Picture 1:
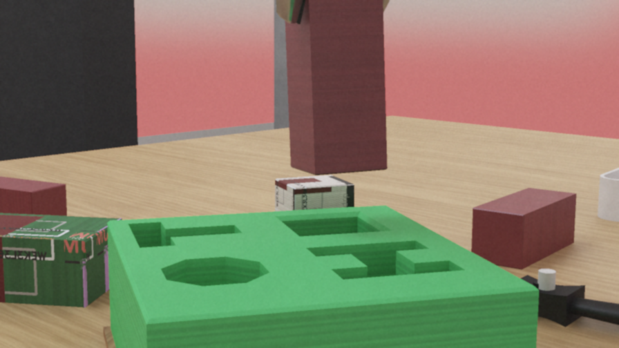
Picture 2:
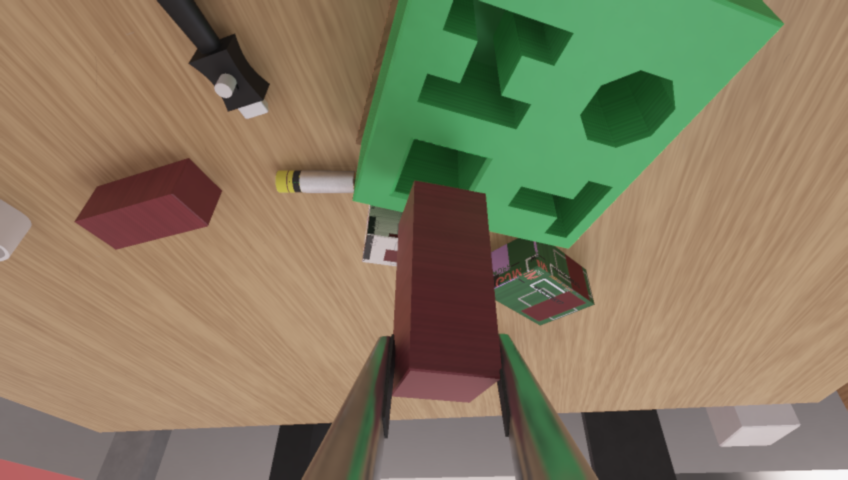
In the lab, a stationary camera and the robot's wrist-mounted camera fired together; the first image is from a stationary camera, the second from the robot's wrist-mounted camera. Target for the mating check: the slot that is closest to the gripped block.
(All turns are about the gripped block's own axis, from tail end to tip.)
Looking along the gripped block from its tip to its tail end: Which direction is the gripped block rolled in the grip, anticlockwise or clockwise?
anticlockwise
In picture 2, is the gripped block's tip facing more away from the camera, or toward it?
away
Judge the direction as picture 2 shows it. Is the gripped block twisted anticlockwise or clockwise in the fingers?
clockwise
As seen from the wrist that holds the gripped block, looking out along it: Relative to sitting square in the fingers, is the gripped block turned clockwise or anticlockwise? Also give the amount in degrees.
clockwise, 17.3°
